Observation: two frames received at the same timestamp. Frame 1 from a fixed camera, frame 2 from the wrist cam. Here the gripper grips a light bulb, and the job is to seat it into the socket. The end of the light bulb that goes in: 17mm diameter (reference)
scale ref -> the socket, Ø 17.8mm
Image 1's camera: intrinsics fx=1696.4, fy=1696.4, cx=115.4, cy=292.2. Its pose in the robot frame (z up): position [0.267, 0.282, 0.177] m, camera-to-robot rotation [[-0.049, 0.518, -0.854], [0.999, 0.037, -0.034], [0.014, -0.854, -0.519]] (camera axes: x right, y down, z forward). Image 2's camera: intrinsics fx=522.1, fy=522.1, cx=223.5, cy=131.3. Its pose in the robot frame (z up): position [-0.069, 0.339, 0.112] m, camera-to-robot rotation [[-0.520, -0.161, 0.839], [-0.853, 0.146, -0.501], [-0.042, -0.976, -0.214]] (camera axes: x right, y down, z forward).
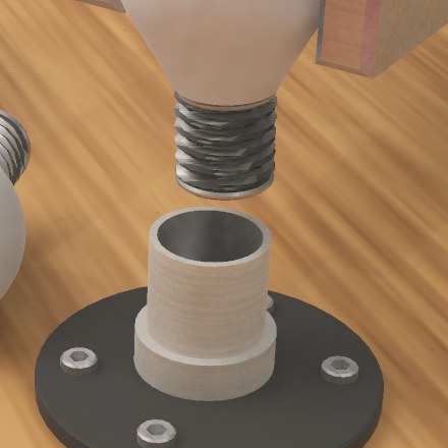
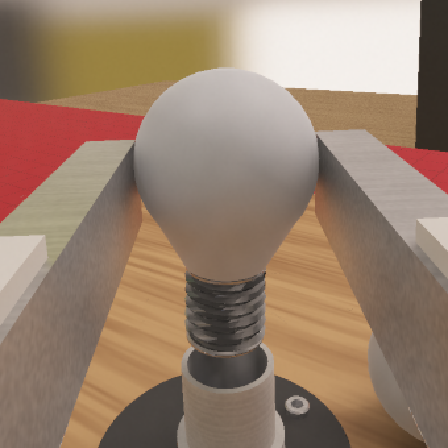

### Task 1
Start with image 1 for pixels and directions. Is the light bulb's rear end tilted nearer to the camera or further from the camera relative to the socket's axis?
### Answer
further
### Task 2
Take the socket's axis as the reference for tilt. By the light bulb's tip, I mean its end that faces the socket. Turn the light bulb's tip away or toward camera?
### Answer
away
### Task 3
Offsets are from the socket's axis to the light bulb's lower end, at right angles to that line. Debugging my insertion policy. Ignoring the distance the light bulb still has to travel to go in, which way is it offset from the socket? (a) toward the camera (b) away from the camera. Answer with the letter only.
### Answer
b
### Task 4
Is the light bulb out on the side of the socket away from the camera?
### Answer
Yes
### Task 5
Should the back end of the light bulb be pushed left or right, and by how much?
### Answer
Right, 2°
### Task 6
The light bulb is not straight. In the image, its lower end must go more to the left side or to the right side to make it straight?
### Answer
left
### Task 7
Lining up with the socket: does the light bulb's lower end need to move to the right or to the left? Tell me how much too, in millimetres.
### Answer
2.0 mm left
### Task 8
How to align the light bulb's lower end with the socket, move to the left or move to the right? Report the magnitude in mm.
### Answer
2.0 mm left
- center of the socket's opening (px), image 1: (210, 235)
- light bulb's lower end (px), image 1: (224, 179)
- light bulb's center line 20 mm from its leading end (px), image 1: (226, 67)
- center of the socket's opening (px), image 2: (227, 360)
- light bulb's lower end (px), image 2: (225, 334)
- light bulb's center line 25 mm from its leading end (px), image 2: (225, 223)
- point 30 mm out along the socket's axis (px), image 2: (221, 234)
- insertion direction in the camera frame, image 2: [0.04, 0.98, 0.21]
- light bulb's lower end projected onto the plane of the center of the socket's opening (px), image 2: (226, 371)
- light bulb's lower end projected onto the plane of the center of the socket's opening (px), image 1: (222, 227)
